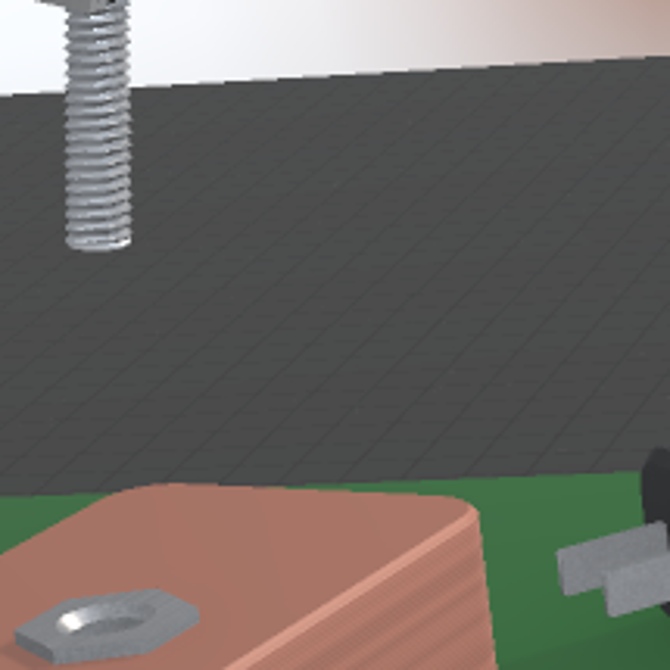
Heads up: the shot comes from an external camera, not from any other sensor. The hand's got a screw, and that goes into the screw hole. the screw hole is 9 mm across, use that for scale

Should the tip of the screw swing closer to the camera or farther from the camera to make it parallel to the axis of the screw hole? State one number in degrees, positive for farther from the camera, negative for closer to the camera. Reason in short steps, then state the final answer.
If it were straight, the screw would be seen about 77° from end-on
It's seen about 78° from end-on
Its top leans 78 - 77 = 1° farther from the camera, so its tip points closer to the camera
So: 1
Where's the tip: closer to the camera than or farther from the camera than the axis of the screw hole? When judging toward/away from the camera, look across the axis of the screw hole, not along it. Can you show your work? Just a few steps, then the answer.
Tip at [98, 244], screw hole at [105, 618]
Gap along the axis ≈ 44.4 mm
Pushed straight in, it lands at [146, 599]
Its miss has a component of 12.7 px farther from the camera
Scale that way ≈ 2.52 px/mm
Offset = 12.7 / 2.52 = 5.0 mm
So: Farther
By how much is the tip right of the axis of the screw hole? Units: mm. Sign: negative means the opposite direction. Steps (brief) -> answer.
Tip at [98, 244], screw hole at [105, 618]
Gap along the axis ≈ 44.4 mm
Pushed straight in, it lands at [146, 599]
Its miss has a component of 42.7 px right
Scale that way ≈ 8.45 px/mm
Offset = 42.7 / 8.45 = 5.1 mm
So: 5.1
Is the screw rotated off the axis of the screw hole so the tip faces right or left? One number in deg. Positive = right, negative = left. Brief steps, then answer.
Tip at [98, 244]
20 mm back along its center line: [97, 79]
If it were straight, that would be at [76, 81]
The difference has a component of 21.0 px right
At about 8.57 px/mm, that's 21.0 / 8.57 = 2.5 mm
Its top leans asin(2.5 / 20) = 7° that way, so its tip points left
So: -7
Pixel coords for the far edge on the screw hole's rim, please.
[104, 607]
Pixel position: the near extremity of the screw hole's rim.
[107, 630]
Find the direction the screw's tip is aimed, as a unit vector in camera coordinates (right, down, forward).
[-0.02, 0.99, 0.15]
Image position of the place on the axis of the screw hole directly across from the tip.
[57, 260]
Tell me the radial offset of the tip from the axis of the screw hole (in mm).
7.1 mm
